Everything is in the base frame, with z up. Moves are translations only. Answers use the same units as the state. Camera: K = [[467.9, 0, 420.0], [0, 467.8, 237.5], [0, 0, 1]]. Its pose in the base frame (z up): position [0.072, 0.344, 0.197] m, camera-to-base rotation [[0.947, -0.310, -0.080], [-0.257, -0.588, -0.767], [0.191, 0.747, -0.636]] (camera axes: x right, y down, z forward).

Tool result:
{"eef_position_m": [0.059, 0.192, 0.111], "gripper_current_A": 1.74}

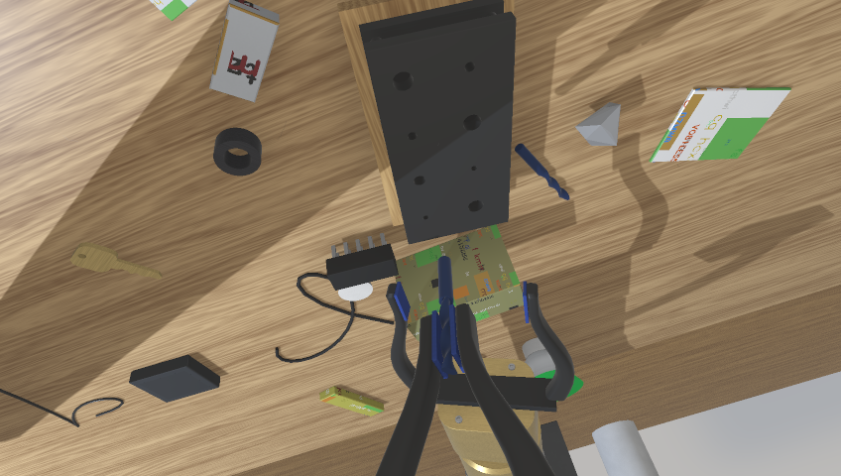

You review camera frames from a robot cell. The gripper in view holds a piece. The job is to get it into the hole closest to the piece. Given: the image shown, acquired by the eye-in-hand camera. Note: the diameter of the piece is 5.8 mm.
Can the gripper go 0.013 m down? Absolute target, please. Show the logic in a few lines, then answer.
Now at [0.059, 0.192, 0.111]
Move by [0.000, 0.000, -0.013]
x: 0.059 + 0.000 = 0.059
y: 0.192 + 0.000 = 0.192
z: 0.111 - 0.013 = 0.098
Answer: [0.059, 0.192, 0.098]

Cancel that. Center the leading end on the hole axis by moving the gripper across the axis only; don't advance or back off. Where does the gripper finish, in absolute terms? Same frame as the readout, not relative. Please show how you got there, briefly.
Now at [0.059, 0.192, 0.111]
Move by [-0.001, 0.004, 0.000]
x: 0.059 - 0.001 = 0.058
y: 0.192 + 0.004 = 0.196
z: 0.111 + 0.000 = 0.111
Answer: [0.058, 0.196, 0.111]
